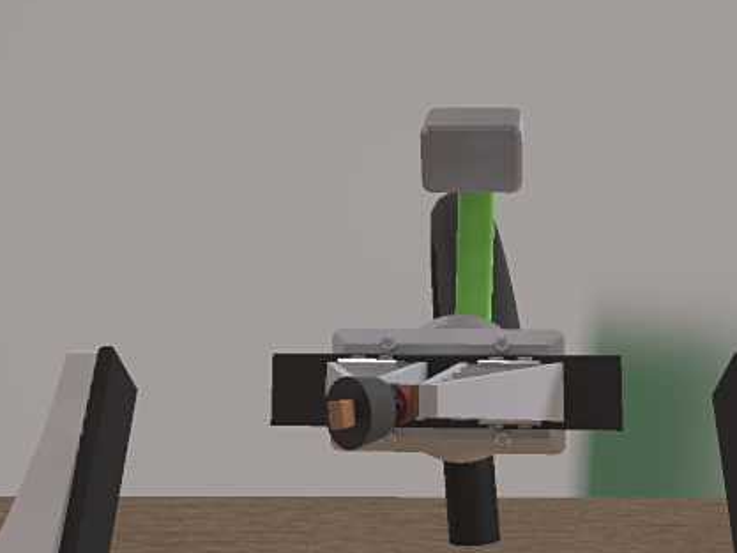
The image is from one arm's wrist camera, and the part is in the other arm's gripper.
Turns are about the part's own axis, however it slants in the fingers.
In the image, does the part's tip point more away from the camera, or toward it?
Toward
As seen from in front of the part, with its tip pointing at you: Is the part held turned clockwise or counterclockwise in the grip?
Counterclockwise
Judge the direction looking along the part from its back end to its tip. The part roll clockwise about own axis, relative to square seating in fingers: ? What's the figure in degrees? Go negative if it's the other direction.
7
